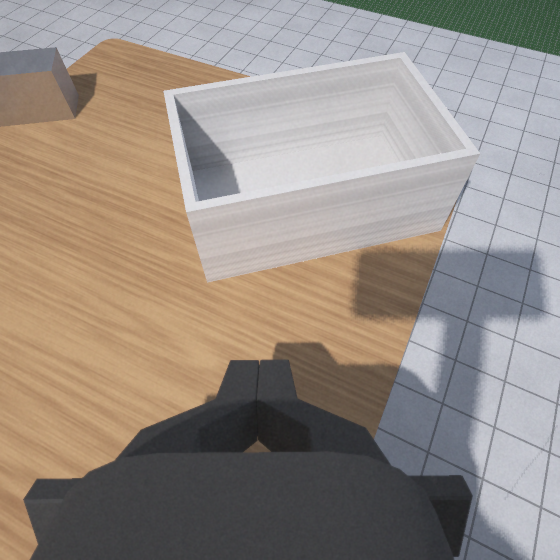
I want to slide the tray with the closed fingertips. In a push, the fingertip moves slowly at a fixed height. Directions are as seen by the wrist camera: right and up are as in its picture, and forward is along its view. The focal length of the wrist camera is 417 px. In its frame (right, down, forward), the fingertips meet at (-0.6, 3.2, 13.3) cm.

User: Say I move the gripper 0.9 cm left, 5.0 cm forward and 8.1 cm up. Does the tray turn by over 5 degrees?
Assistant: Yes
